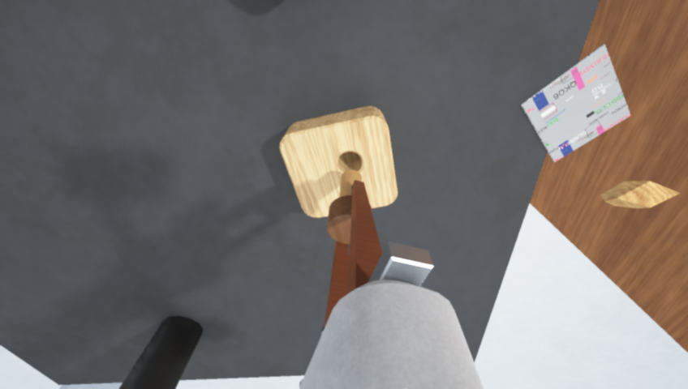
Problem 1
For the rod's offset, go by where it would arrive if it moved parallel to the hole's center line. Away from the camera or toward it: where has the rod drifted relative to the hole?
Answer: Away from it
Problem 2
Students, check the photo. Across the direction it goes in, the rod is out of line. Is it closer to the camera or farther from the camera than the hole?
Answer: Farther
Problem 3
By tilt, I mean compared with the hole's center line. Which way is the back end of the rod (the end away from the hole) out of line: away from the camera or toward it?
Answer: Away from the camera
